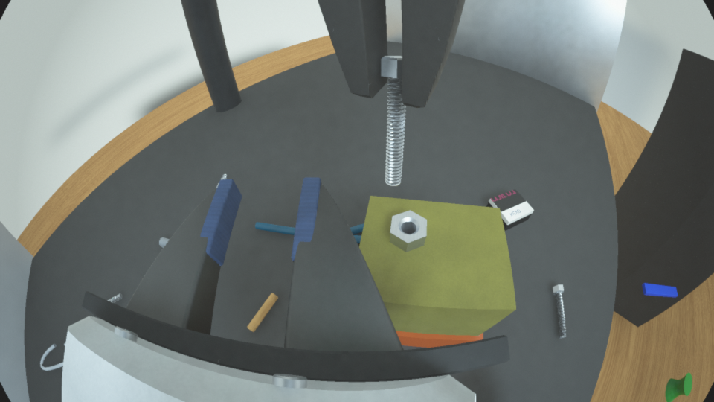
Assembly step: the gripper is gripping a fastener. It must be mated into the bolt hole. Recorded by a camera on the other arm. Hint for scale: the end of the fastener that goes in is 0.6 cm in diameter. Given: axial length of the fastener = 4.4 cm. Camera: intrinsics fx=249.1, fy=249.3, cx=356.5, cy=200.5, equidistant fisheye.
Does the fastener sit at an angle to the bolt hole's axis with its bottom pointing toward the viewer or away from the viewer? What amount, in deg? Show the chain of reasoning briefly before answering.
If it were straight, the fastener would be seen about 47° from end-on
It's seen about 57° from end-on
Its back end leans 57 - 47 = 10° away from the viewer, so its bottom points toward the viewer
Final answer: Toward, 10°

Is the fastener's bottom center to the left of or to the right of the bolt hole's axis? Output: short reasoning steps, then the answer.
Bottom at (392, 182), bolt hole at (409, 225)
Gap along the axis ≈ 26.9 mm
Pushed straight in, it lands at (390, 226)
Its miss has a component of 18.3 px to the left
Scale that way ≈ 2.22 px/mm
Offset = 18.3 / 2.22 = 8.2 mm
Final answer: Left

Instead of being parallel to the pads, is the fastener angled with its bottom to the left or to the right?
Right

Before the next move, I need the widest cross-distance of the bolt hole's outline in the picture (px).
16 px

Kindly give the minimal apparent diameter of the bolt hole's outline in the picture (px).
13 px

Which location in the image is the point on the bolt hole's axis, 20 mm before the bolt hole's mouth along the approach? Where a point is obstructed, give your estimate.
(413, 194)

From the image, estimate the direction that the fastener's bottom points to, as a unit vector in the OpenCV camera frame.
[0.03, 0.79, 0.61]

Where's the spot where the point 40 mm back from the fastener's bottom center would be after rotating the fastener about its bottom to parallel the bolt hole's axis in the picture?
(395, 75)
